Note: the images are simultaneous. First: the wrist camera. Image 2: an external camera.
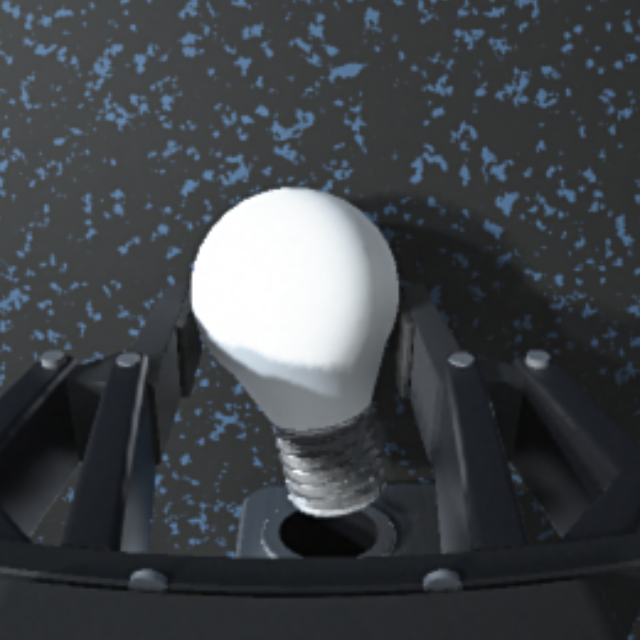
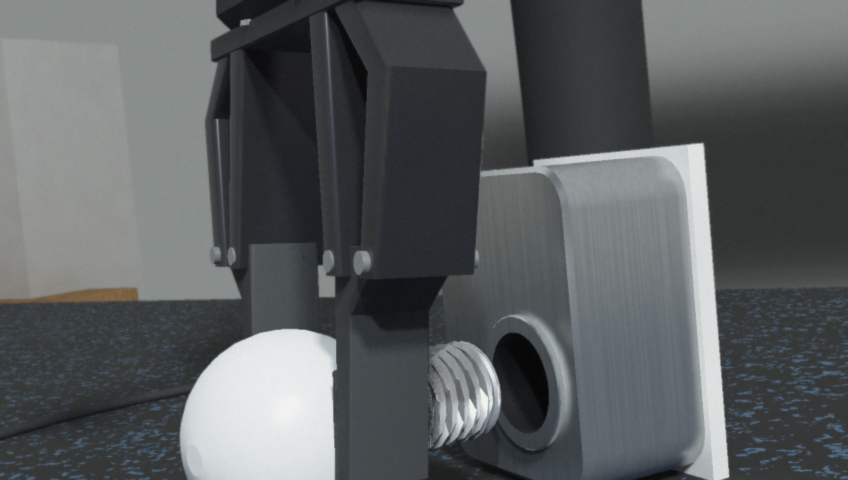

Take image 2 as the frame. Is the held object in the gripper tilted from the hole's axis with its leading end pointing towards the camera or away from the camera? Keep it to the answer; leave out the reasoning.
away
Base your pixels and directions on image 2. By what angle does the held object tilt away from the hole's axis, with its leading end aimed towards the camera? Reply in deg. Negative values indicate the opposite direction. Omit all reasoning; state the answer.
-11.4
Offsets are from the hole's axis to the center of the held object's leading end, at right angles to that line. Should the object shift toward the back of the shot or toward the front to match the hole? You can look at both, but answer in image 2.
Toward the front
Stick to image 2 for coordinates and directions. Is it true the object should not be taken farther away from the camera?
Yes
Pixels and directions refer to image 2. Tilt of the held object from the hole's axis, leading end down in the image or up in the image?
up
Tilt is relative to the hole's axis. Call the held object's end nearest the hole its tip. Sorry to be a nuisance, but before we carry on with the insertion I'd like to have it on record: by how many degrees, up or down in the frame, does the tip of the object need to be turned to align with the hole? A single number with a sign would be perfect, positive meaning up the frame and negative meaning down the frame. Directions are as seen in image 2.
-2.5°
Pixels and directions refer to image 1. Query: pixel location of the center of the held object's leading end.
[338, 490]
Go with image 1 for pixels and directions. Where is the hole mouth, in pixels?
[328, 531]
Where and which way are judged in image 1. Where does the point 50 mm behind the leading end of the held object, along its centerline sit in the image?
[300, 314]
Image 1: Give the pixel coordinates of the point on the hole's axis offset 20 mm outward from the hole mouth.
[330, 470]
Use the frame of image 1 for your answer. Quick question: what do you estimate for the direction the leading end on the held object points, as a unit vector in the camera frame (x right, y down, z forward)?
[0.20, 0.96, 0.19]
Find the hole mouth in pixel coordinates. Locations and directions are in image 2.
[519, 382]
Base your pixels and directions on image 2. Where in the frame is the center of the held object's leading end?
[469, 388]
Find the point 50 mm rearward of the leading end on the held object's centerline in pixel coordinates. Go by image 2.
[310, 430]
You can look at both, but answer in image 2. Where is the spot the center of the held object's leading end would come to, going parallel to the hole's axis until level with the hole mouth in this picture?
[514, 379]
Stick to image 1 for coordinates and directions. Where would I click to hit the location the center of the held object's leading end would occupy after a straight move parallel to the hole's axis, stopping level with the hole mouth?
[337, 532]
